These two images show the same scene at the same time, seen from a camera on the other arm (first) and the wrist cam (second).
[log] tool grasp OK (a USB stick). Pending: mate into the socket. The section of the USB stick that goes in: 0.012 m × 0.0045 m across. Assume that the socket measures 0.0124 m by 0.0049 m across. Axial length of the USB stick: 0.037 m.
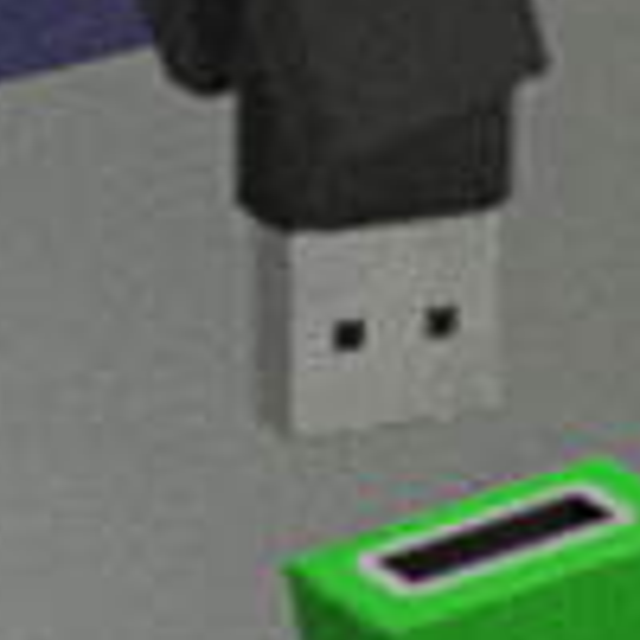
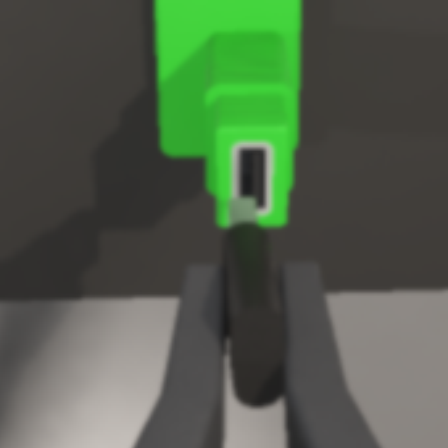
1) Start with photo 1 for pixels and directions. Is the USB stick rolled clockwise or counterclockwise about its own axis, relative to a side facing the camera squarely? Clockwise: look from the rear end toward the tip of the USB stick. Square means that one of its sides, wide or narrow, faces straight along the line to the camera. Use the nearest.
counterclockwise

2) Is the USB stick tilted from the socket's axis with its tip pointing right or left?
left

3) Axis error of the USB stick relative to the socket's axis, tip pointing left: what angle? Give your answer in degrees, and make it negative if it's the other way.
10
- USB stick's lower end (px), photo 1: [374, 414]
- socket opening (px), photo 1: [496, 539]
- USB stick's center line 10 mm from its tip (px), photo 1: [376, 240]
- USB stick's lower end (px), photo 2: [241, 230]
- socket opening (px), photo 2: [252, 179]
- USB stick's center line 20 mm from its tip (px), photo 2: [249, 291]
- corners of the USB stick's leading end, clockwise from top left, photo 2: [227, 197], [254, 196], [256, 263], [229, 265]
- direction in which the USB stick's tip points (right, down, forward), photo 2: [-0.08, -0.19, 0.98]
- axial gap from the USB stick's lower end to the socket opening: 8.4 mm
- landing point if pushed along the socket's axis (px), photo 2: [240, 202]
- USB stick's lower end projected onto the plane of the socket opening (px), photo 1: [400, 554]

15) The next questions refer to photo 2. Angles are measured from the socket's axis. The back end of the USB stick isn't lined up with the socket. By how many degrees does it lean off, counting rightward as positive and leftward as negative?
+2°

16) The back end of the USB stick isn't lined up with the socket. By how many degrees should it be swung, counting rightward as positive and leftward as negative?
-2°
